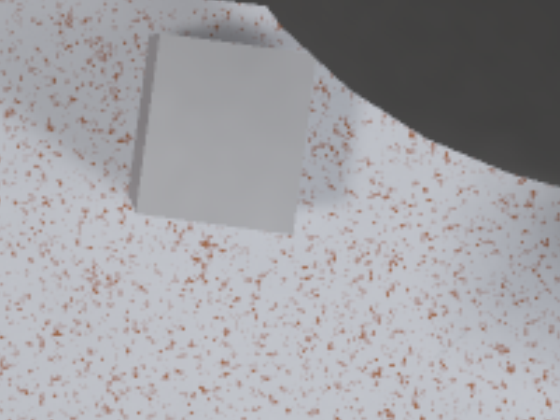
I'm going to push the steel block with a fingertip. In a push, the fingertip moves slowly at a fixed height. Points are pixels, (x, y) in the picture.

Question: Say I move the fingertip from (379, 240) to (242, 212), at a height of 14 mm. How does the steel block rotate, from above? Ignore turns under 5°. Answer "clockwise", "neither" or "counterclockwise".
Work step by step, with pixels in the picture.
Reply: In the picture, it goes mostly left.
The center of mass is at (216, 128).
The push's line passes below the center of mass.
Pushing left, below the center of mass, turns it clockwise.
Answer: clockwise
